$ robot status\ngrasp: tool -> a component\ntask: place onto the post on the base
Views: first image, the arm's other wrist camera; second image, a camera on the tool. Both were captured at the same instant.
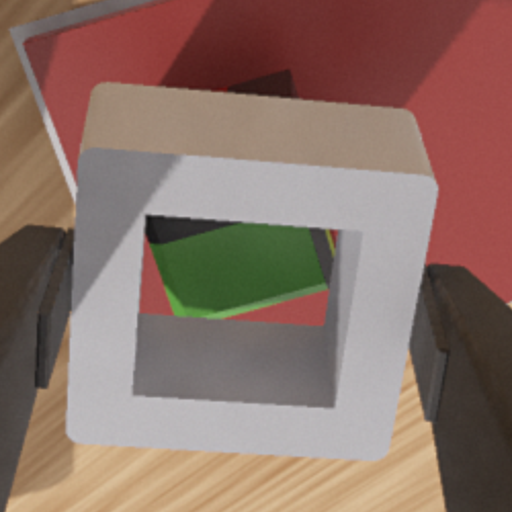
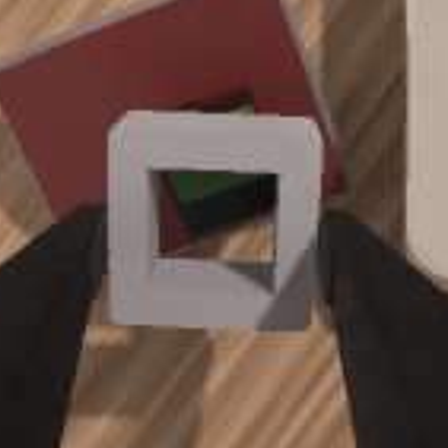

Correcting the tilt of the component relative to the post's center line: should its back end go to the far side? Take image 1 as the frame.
No
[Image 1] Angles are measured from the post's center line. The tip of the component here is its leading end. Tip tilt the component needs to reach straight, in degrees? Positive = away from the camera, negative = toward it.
+6.3°
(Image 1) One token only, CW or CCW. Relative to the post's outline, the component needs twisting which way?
CCW
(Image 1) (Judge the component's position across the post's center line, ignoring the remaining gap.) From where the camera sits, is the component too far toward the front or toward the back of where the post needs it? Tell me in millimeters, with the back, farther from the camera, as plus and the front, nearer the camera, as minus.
-2.8 mm
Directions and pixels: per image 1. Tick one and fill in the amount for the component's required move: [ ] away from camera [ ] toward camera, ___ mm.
Away from camera, 2.8 mm
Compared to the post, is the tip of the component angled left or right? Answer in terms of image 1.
Left.
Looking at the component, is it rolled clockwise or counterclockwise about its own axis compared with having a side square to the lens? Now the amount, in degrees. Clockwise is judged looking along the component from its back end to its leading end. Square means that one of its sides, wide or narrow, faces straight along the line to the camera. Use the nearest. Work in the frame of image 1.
7.8° clockwise
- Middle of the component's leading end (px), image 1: [241, 238]
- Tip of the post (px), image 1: [235, 237]
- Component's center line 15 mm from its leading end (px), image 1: [243, 294]
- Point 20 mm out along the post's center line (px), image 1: [232, 295]
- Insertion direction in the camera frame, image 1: [-0.03, -0.40, 0.92]
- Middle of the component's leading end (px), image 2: [216, 205]
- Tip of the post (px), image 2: [220, 182]
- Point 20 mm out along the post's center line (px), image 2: [219, 216]
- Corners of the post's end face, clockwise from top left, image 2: [161, 158], [247, 127], [278, 206], [194, 235]
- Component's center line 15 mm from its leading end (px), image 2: [213, 225]
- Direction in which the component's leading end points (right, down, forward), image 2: [0.00, -0.30, 0.95]
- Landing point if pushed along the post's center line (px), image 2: [217, 194]
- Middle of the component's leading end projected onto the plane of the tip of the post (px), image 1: [241, 219]
